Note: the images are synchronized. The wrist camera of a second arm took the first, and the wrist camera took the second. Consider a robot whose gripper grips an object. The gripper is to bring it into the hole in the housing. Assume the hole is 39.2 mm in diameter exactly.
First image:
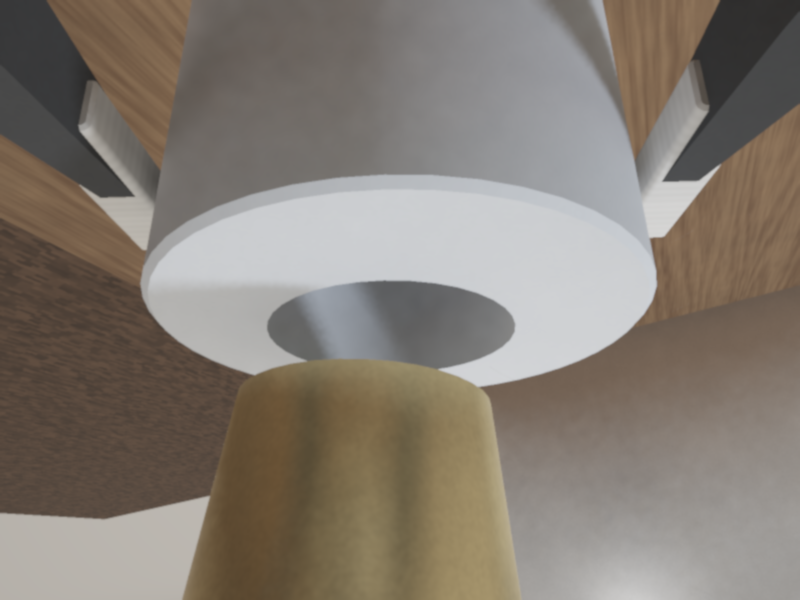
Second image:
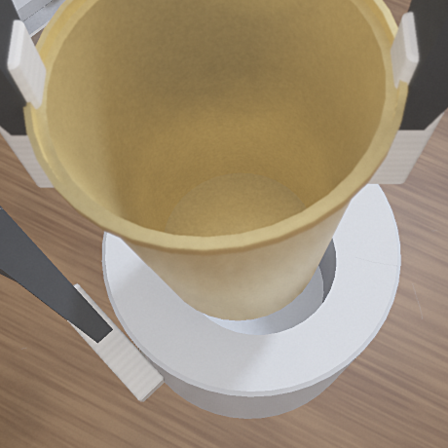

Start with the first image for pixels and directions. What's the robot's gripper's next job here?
Tilt the object's back end 3 degrees farther from the camera, pivoting on its tip. Shift the object 0.0040 m right and 0.0023 m farther from the camera. Then slide it straight in.
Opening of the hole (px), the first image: (391, 334)
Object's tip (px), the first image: (364, 407)
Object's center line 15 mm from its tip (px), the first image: (359, 512)
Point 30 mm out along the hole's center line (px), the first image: (391, 534)
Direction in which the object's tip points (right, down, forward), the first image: [0.02, -0.88, 0.47]
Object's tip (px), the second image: (238, 242)
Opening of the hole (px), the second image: (257, 257)
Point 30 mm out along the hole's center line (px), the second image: (261, 207)
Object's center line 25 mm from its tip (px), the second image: (230, 192)
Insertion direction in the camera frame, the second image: [0.04, 0.36, 0.93]
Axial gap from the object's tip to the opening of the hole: 0.0124 m
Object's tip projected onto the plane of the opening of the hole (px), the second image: (238, 260)
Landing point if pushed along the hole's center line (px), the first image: (366, 329)

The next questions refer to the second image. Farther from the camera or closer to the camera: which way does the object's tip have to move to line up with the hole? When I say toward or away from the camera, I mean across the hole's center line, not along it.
Farther

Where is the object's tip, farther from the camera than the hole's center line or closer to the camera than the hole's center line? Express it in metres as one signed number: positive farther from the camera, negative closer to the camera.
-0.0011
